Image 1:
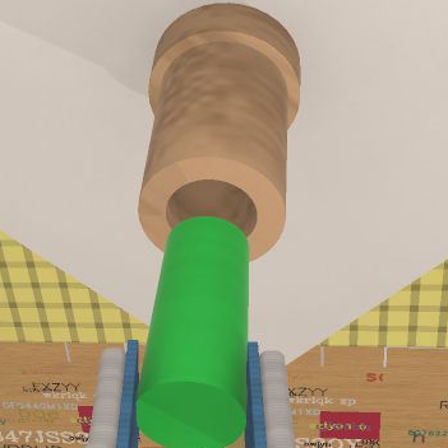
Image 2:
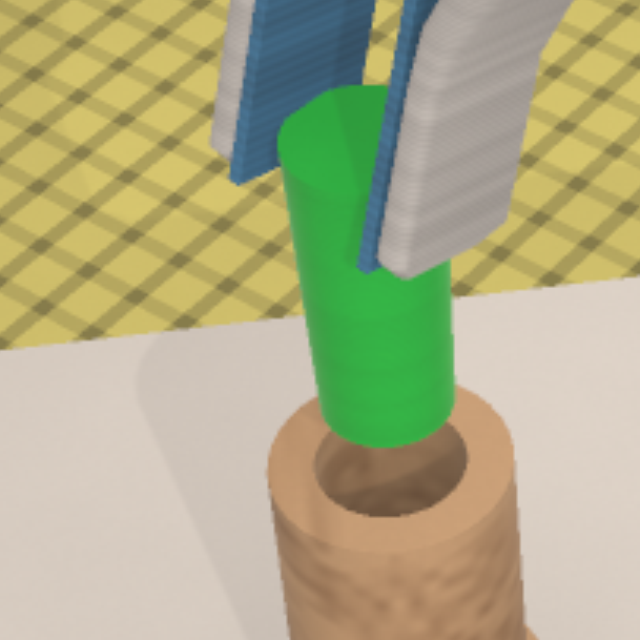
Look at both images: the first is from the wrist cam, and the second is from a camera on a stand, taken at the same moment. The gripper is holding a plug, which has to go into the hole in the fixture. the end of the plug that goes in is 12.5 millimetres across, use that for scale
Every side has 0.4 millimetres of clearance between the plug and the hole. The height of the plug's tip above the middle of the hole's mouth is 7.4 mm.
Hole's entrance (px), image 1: (211, 215)
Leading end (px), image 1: (207, 247)
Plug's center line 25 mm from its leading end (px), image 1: (192, 388)
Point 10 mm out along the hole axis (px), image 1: (206, 262)
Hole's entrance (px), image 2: (390, 461)
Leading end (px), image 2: (387, 398)
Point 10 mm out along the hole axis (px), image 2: (382, 379)
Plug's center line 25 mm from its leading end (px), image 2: (365, 179)
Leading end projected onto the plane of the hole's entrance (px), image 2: (393, 458)
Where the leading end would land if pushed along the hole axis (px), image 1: (211, 213)
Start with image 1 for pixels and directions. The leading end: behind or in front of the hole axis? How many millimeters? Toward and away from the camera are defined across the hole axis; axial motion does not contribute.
In front, 0.4 mm
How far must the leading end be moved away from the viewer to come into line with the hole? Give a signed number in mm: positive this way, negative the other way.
+0.4
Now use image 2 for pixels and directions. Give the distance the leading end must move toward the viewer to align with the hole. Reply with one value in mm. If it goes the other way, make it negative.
+0.3
